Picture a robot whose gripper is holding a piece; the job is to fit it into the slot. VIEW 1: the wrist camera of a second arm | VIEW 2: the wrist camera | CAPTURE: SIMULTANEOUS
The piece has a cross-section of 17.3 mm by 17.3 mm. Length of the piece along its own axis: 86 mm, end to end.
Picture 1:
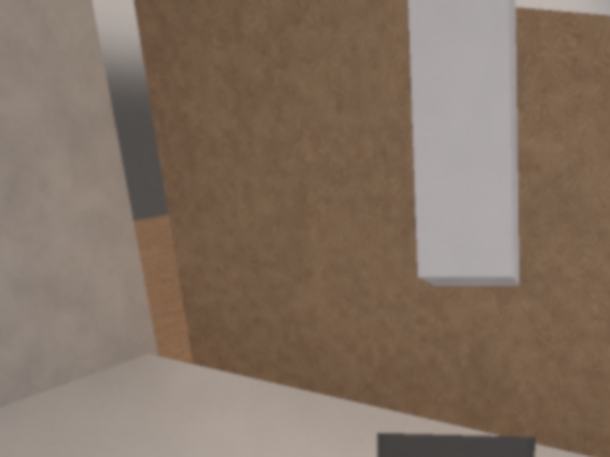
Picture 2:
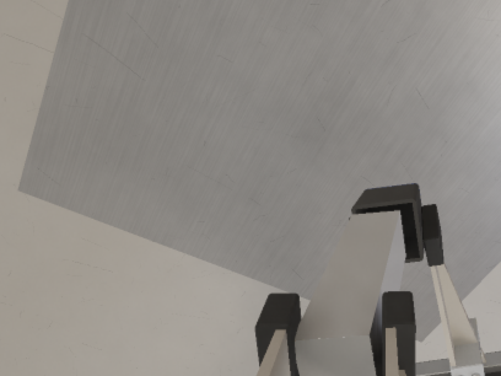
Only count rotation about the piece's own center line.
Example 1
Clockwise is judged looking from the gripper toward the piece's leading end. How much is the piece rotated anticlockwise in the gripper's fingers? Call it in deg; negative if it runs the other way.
7
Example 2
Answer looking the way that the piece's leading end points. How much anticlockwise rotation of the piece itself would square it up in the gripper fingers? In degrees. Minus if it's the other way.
-7
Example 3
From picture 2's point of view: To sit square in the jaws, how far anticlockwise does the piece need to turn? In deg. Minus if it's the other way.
-7
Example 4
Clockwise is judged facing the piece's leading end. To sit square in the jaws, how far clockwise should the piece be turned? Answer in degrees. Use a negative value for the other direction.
-7
